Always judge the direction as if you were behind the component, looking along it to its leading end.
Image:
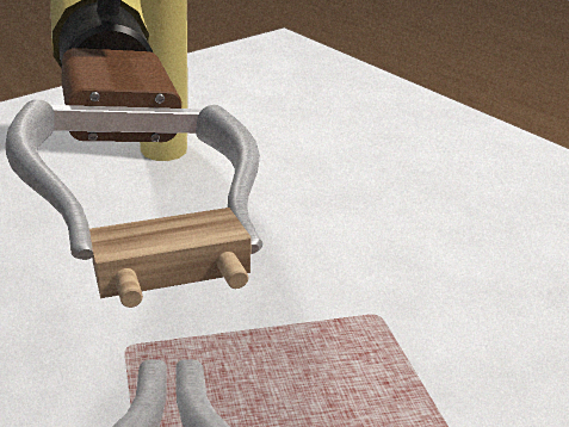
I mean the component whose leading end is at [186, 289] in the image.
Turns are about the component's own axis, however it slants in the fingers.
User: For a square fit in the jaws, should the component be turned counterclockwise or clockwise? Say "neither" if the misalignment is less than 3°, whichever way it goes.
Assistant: counterclockwise
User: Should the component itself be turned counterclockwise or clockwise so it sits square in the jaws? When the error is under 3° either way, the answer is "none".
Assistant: counterclockwise
